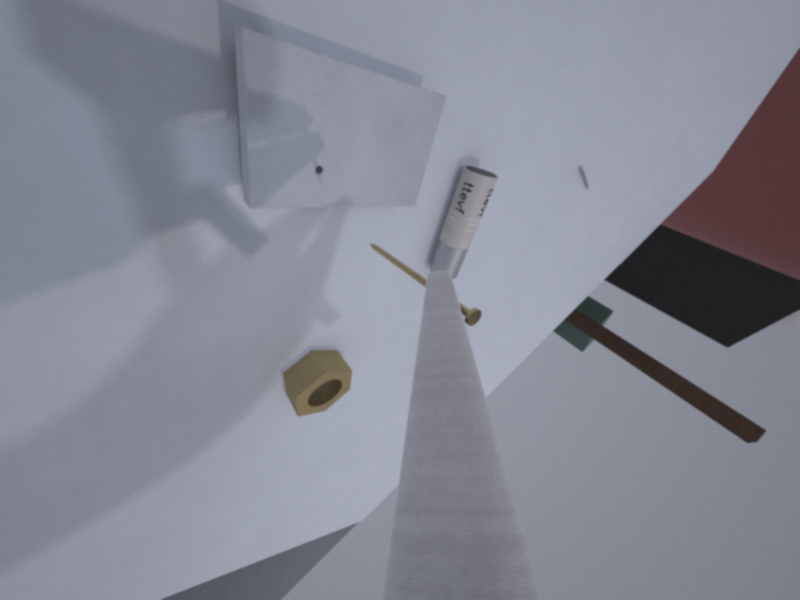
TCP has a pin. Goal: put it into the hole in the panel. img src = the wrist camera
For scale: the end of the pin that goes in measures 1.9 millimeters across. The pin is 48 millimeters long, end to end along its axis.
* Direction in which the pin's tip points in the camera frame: [-0.55, -0.47, 0.69]
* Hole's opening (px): (319, 170)
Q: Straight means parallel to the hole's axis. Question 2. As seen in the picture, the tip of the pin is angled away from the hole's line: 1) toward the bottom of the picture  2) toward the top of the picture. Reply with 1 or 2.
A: 1
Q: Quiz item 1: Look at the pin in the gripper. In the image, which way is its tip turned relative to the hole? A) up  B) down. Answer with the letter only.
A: B
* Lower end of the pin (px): (370, 243)
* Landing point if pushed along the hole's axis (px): (325, 204)
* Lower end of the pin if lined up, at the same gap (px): (368, 206)
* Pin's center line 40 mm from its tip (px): (450, 301)
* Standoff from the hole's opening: 32 mm
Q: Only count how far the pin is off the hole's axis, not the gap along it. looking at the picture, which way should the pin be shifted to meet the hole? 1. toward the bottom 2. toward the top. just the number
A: 2
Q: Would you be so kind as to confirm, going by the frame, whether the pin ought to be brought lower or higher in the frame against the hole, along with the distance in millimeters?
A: Higher, 9 mm
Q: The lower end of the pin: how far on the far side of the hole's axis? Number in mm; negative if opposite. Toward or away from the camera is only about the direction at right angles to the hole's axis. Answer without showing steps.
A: 10
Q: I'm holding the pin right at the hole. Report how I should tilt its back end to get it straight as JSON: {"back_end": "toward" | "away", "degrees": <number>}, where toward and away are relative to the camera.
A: {"back_end": "away", "degrees": 9.7}
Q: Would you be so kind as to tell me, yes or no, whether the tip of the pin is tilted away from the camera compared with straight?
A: Yes
